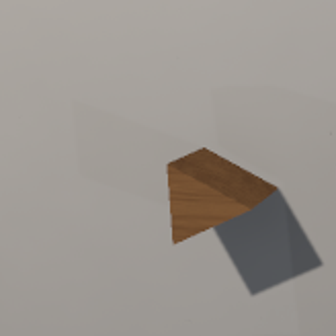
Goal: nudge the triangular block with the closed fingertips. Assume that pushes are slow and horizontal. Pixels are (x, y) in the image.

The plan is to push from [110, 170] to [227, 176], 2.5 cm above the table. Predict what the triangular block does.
It slides, and turns clockwise by about 50° (seen from above).
